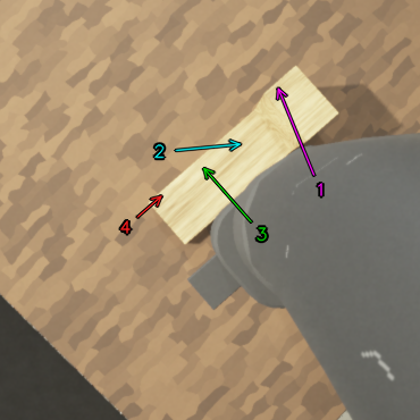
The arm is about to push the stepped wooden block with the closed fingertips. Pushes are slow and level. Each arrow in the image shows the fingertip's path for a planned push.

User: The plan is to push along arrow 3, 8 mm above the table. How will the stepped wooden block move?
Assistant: It slides, and turns clockwise by about 35° (seen from above).
